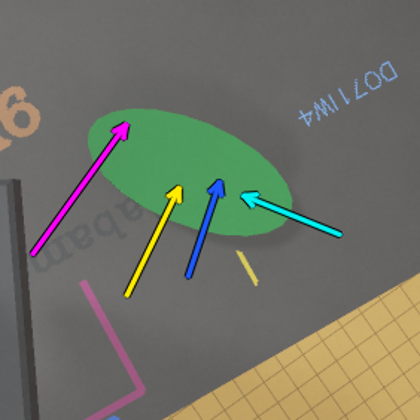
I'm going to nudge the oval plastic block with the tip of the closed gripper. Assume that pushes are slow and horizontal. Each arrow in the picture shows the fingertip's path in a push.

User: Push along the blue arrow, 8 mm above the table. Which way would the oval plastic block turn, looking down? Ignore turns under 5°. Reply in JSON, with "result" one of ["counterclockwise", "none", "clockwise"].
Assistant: {"result": "counterclockwise"}
